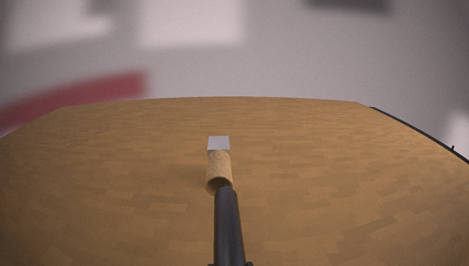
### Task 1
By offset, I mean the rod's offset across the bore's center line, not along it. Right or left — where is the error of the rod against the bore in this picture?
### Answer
Right
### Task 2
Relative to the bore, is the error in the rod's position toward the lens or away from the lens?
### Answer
Toward the lens
